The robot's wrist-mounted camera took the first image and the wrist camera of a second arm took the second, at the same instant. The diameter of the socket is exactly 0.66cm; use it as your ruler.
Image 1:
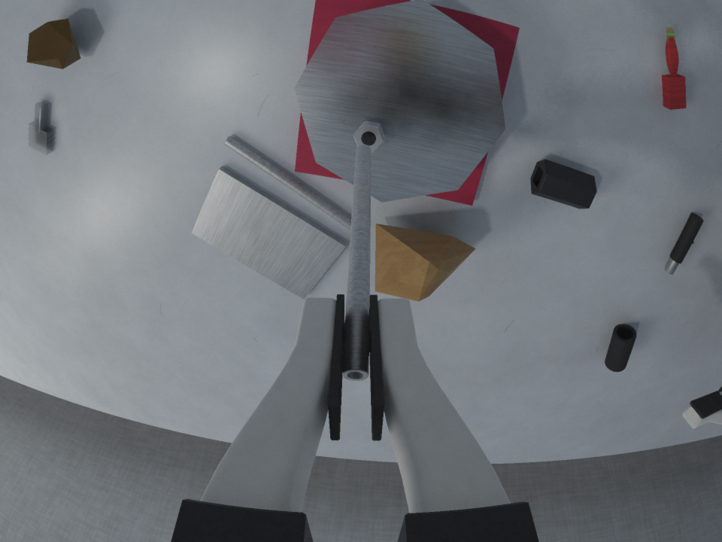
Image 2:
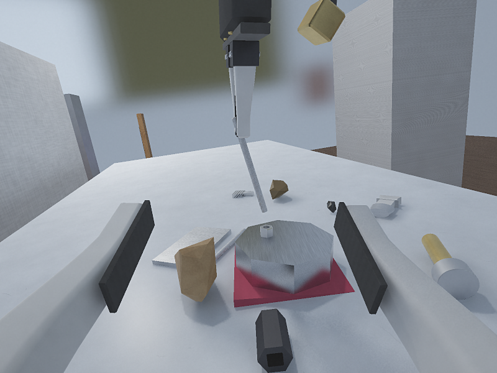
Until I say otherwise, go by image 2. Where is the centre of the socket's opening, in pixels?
(266, 227)

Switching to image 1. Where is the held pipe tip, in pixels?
(363, 150)

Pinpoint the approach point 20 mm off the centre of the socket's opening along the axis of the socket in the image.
(364, 150)

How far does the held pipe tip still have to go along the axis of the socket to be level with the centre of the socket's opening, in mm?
17 mm

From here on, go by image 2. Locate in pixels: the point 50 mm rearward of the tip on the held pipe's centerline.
(250, 165)

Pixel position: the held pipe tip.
(264, 211)

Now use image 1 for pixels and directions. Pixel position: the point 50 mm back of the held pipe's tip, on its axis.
(360, 235)

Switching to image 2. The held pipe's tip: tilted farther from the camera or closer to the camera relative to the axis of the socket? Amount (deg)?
Farther, 8.2°

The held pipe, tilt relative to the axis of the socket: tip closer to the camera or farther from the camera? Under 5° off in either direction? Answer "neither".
Farther

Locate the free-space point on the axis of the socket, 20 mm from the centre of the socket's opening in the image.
(265, 208)

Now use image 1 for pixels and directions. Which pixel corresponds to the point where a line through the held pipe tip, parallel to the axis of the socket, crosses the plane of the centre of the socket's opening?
(367, 140)

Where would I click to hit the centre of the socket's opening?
(368, 138)

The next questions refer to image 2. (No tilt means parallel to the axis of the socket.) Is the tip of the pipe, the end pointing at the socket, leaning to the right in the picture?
Yes

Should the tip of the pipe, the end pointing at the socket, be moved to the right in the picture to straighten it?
No

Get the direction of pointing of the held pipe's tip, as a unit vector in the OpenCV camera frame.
[0.29, 0.88, 0.37]

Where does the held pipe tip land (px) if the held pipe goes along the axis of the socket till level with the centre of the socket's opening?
(265, 227)
